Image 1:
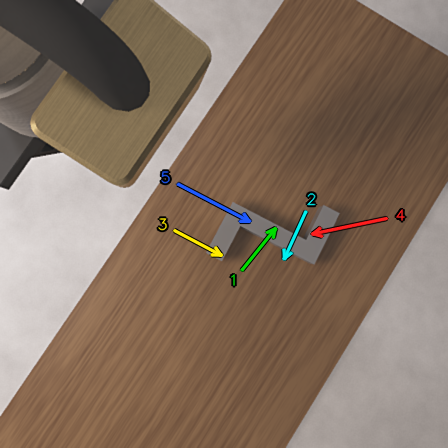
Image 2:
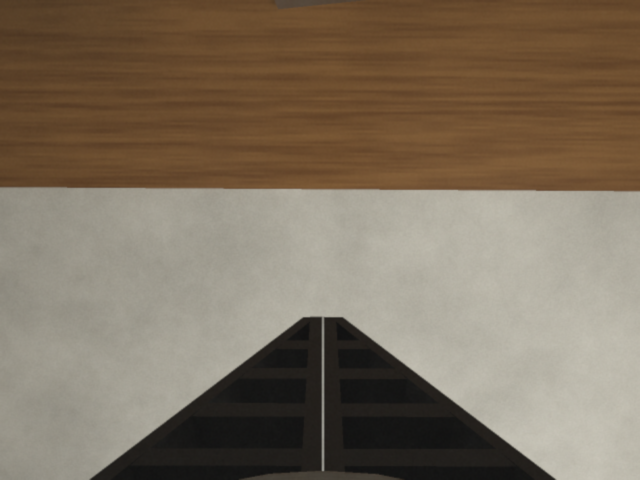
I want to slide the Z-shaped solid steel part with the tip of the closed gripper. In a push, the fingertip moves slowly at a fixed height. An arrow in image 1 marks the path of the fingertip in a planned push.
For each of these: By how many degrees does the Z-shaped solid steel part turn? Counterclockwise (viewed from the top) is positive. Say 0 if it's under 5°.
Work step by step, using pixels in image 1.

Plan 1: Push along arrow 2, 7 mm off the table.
Center of mass: (271, 233)
Path: (305, 211) to (284, 258)
Looking along the push, its line passes 19 mm left of the center of mass.
Pushing on the left turns it clockwise.
Answer: -28
